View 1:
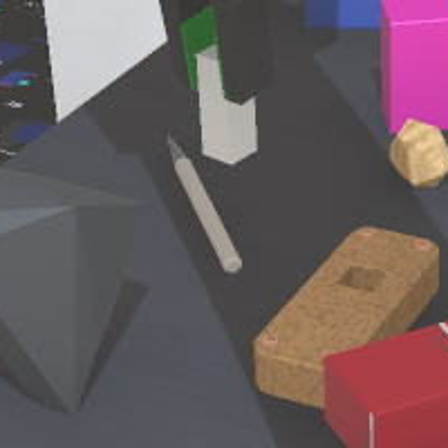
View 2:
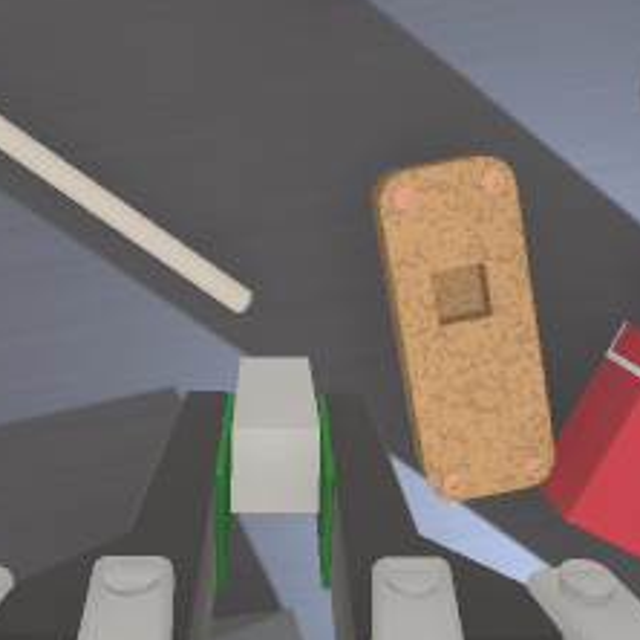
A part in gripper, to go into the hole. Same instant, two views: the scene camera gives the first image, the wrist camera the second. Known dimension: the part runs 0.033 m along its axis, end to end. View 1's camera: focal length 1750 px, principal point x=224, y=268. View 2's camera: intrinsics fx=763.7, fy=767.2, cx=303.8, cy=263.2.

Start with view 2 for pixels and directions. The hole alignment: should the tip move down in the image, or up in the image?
Up

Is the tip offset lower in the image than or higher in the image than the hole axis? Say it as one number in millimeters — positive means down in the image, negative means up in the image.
9.3

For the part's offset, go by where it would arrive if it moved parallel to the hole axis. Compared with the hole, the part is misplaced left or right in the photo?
Left

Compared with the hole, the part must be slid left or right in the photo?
Right

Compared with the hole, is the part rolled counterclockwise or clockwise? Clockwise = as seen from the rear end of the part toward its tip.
Clockwise

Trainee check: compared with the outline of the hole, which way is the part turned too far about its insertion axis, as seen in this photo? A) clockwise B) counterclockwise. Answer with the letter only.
A

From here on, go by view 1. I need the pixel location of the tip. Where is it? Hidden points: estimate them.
x=230, y=152

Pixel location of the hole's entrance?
x=361, y=277

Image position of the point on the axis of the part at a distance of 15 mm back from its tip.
x=227, y=107

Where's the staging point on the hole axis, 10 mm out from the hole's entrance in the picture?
x=361, y=249

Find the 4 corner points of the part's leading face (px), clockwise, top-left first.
x=203, y=154, x=228, y=139, x=257, y=149, x=232, y=165

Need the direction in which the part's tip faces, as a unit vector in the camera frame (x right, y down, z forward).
[0.05, 0.85, 0.53]

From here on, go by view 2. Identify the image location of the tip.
x=274, y=389

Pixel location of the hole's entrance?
x=462, y=295

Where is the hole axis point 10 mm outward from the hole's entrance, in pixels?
x=474, y=305

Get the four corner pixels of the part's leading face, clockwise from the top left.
x=241, y=357, x=308, y=357, x=306, y=421, x=240, y=421

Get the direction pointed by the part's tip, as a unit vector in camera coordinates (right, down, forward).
[-0.04, -0.16, 0.99]

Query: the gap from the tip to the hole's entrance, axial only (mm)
34.4 mm

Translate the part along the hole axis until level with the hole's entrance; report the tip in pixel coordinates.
x=273, y=339

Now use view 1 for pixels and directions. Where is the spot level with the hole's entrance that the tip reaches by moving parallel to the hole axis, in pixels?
x=235, y=249

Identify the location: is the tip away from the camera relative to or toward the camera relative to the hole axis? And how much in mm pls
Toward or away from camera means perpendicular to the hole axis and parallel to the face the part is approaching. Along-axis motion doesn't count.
Away, 18.6 mm
